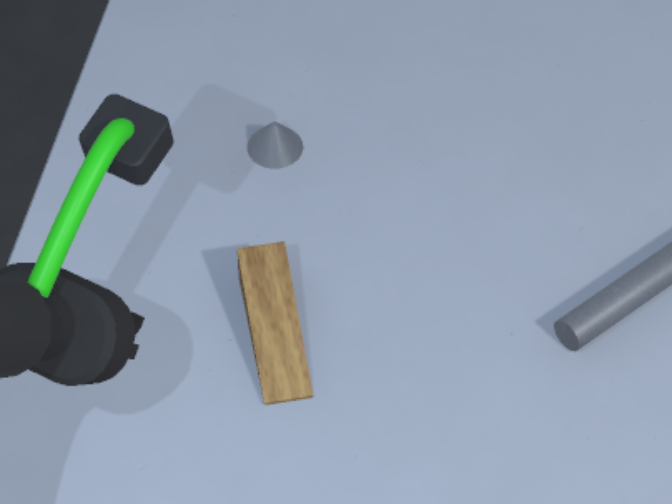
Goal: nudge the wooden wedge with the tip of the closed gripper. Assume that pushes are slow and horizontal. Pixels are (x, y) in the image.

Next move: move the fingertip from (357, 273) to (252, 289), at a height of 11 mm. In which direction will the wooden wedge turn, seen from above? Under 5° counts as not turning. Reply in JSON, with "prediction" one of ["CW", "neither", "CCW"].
{"prediction": "CCW"}
